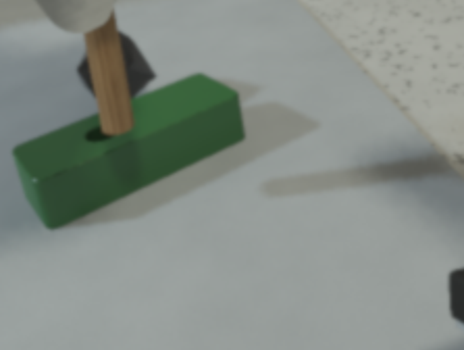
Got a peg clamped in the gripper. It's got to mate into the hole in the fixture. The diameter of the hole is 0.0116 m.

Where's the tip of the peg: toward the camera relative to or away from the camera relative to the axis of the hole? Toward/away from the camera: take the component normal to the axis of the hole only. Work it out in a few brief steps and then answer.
Tip at (118, 126), hole at (101, 133)
Gap along the axis ≈ 11.9 mm
Pushed straight in, it lands at (125, 158)
Its miss has a component of 30.5 px toward the camera
Scale that way ≈ 1.4 px/mm
Offset = 30.5 / 1.4 = 21.8 mm
Answer: toward
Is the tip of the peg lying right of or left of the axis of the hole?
right
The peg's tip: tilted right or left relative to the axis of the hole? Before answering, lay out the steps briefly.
Tip at (118, 126)
30 mm back along its center line: (102, 39)
If it were straight, that would be at (98, 39)
The difference has a component of 4.0 px right
At about 3.33 px/mm, that's 4.0 / 3.33 = 1.2 mm
Its top leans asin(1.2 / 30) = 2° that way, so its tip points left
Answer: left
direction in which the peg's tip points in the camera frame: [0.12, 0.93, 0.35]
